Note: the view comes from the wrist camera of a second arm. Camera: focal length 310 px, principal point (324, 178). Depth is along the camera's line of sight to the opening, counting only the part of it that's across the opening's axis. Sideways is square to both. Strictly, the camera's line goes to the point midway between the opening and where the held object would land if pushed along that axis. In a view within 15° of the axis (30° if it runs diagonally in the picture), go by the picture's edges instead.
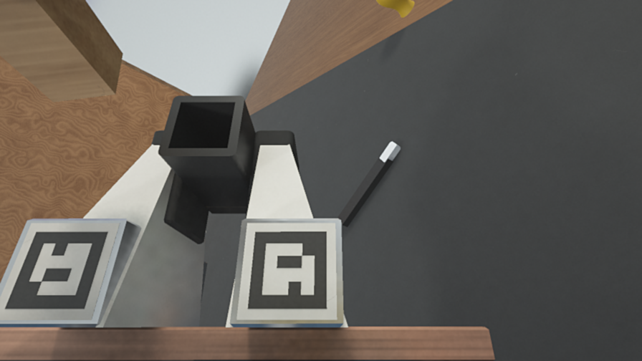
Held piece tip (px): (92, 79)
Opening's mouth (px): (203, 124)
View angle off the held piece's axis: 55°
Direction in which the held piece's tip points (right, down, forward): [0.00, 0.46, 0.89]
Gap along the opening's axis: 0.0095 m
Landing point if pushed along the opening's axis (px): (123, 114)
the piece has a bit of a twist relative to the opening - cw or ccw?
ccw
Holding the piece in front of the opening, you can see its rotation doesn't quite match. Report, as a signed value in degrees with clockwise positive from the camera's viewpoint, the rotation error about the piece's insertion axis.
-10 degrees
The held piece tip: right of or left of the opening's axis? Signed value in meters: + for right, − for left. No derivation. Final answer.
-0.0112
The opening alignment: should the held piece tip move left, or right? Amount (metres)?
Right, 0.0112 m
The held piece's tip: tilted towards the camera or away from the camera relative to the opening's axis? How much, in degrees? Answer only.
0°
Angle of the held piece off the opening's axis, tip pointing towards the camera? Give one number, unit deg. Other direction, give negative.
0
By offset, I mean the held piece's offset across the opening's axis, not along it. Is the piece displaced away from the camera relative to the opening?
Yes
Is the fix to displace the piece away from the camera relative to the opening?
No
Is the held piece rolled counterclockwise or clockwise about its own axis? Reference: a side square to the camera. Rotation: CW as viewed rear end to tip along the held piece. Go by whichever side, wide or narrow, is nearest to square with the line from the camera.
Clockwise
